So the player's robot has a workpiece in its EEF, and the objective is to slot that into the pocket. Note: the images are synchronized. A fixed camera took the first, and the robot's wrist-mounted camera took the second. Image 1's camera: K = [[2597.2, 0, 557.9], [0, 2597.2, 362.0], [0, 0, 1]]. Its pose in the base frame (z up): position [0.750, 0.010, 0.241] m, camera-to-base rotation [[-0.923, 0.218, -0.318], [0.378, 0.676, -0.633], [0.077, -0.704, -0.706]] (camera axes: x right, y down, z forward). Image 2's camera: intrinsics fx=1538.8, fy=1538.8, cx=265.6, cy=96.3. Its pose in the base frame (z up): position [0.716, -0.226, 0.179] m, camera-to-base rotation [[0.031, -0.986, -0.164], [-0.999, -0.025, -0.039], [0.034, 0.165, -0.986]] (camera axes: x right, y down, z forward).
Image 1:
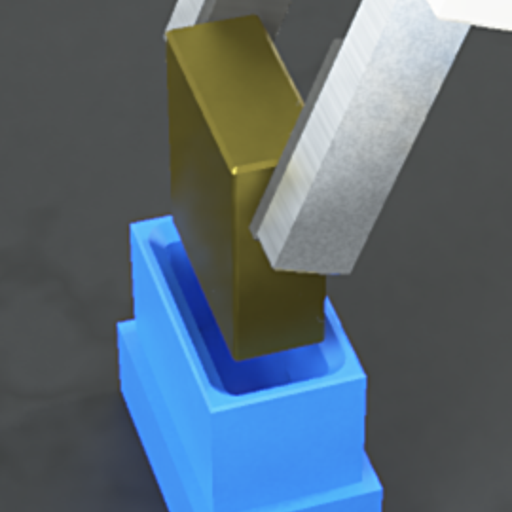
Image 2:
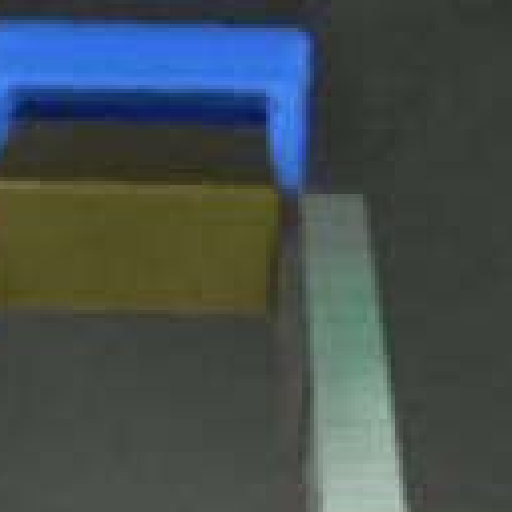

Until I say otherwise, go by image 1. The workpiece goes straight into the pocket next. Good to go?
Yes. It's lined up and straight, so push it straight in.
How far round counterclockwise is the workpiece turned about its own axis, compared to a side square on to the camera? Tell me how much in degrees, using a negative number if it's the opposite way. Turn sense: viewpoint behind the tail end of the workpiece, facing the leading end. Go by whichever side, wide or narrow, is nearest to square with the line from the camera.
17
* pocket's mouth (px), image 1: [245, 296]
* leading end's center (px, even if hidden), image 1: [246, 281]
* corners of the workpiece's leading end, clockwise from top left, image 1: [176, 223], [255, 206], [320, 342], [237, 361]
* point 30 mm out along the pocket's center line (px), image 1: [243, 114]
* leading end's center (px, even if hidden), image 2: [141, 174]
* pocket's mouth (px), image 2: [139, 166]
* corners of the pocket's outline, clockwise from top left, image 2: [7, 103], [271, 110], [267, 228], [7, 222]
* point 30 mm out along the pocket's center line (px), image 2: [123, 234]
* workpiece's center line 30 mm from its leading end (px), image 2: [126, 245]
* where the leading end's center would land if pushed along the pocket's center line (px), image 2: [142, 169]
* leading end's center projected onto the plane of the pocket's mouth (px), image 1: [247, 294]
